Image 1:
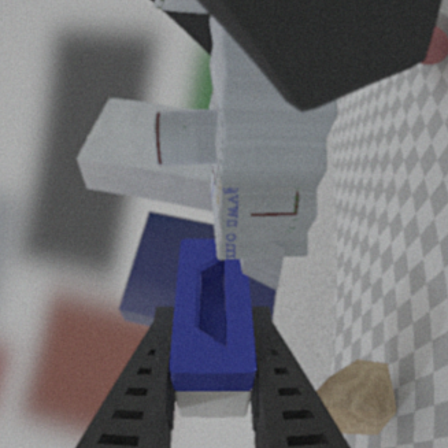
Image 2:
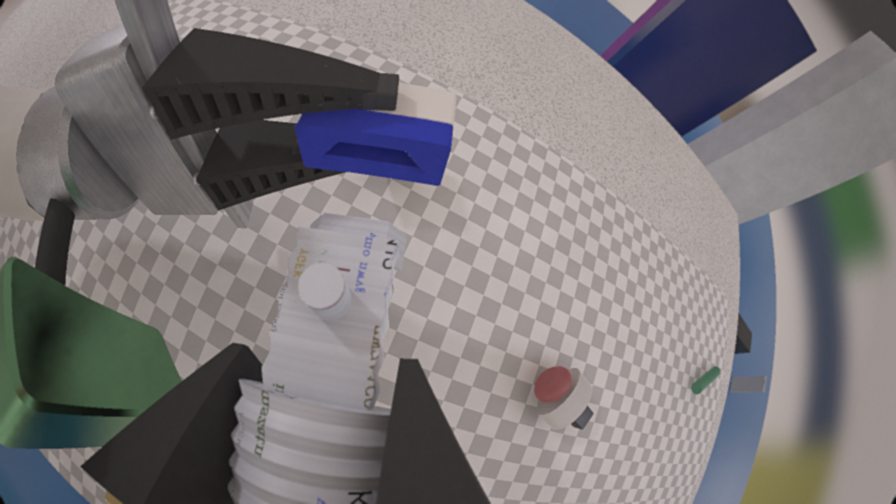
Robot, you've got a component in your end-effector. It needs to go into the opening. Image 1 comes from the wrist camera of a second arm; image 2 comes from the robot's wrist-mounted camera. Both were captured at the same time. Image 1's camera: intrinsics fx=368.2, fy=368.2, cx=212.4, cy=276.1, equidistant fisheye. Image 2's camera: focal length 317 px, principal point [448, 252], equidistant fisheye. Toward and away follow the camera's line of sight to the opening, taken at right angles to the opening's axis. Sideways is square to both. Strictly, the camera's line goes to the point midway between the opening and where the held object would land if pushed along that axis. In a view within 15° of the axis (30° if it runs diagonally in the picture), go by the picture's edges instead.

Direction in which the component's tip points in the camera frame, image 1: [0.00, 0.69, 0.73]
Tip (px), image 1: [251, 242]
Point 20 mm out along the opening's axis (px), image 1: [212, 228]
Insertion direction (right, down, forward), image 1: [0.00, 0.70, 0.71]
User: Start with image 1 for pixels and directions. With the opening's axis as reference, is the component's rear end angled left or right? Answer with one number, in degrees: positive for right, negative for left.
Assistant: 0
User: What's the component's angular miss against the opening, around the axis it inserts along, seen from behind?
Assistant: 3 degrees counterclockwise
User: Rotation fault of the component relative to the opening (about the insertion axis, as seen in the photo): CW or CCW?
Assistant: CCW
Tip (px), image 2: [356, 222]
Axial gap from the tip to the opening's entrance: 17 mm
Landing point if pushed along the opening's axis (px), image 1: [246, 296]
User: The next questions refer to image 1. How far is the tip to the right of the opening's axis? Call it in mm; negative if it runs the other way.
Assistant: +8
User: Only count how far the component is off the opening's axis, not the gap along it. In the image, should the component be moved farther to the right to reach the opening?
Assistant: No
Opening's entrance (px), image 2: [370, 155]
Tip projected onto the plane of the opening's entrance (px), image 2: [369, 173]
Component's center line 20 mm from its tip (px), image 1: [258, 155]
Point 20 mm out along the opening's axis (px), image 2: [353, 217]
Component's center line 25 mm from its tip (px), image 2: [336, 313]
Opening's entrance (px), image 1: [212, 295]
